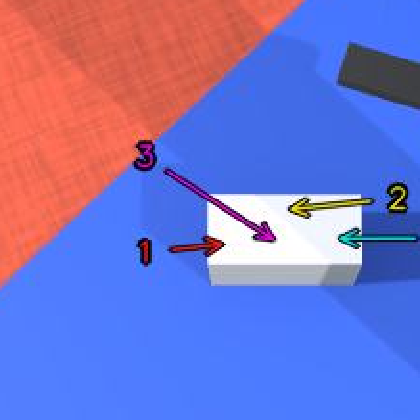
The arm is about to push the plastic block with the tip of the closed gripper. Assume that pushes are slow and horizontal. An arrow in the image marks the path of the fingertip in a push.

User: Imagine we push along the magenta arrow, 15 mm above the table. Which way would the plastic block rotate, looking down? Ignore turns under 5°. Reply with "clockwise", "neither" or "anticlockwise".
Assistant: anticlockwise
